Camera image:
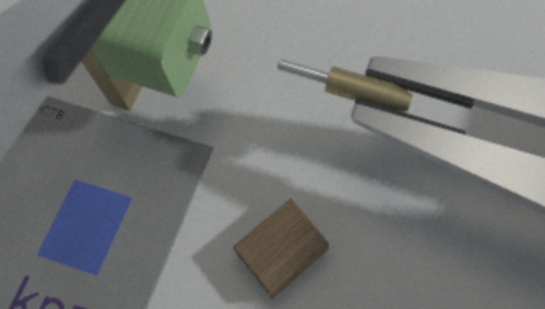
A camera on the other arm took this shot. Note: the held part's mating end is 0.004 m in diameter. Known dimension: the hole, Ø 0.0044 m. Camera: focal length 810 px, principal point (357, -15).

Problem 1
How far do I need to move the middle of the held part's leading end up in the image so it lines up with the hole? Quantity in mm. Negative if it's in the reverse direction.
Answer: -0.1
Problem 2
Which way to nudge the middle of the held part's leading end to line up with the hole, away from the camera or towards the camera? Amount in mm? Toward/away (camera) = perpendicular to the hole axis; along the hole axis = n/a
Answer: Towards, 0.1 mm
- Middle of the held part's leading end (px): (278, 63)
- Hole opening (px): (206, 42)
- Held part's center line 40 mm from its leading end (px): (392, 97)
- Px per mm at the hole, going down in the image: 2.9
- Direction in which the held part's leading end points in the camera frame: [-0.95, -0.27, 0.15]
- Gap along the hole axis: 26.2 mm
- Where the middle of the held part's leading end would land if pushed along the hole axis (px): (206, 42)
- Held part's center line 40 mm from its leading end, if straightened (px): (392, 97)
